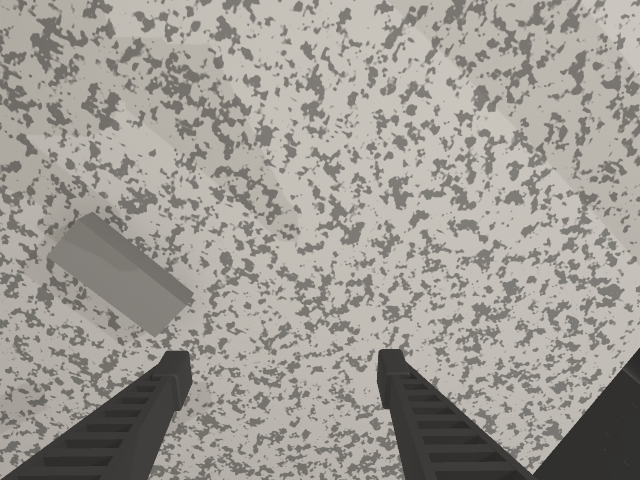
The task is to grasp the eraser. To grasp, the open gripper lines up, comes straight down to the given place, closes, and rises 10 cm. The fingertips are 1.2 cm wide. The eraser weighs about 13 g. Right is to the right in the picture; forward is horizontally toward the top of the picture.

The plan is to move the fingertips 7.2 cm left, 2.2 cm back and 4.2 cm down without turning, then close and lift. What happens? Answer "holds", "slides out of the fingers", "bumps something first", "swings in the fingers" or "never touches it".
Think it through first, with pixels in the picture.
Open fingertips: (67, 354) and (211, 353)
Their height above the table: 0.9 cm
Way in: clear.
Between the pads: nothing. They close 0.5 cm to the side of it.
Answer: never touches it
